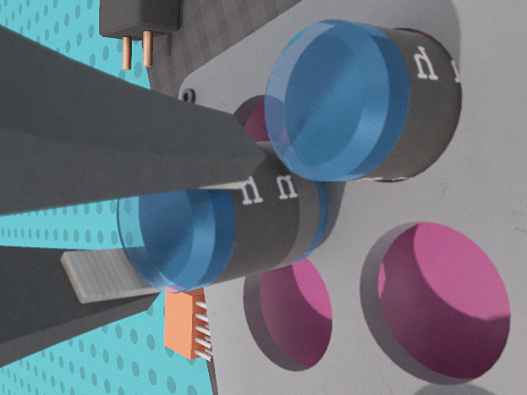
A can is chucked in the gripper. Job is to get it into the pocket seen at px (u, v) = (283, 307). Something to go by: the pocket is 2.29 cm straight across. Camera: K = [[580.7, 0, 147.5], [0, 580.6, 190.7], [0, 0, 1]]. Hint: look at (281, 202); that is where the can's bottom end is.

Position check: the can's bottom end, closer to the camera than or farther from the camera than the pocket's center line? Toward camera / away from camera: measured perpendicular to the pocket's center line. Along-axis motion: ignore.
closer
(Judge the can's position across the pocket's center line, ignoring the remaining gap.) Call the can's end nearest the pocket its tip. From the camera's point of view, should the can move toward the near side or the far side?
Toward the far side.
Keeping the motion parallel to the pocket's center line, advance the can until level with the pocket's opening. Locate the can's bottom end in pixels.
(291, 202)
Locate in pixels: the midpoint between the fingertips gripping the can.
(190, 219)
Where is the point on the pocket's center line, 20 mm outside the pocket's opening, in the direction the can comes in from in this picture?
(195, 323)
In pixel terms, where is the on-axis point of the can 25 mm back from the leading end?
(177, 218)
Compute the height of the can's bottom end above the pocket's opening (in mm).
2.3 mm
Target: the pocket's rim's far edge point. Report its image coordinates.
(243, 308)
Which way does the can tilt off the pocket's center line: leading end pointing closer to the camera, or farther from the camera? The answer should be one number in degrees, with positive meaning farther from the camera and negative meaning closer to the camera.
7
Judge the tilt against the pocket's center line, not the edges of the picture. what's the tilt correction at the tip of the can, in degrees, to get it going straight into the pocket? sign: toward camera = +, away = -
+7°
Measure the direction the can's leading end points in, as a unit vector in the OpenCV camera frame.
[0.78, -0.08, 0.62]
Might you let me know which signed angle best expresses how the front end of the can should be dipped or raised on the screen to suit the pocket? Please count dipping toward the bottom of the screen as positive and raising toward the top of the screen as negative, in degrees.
+4°
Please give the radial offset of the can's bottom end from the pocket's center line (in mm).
19.7 mm
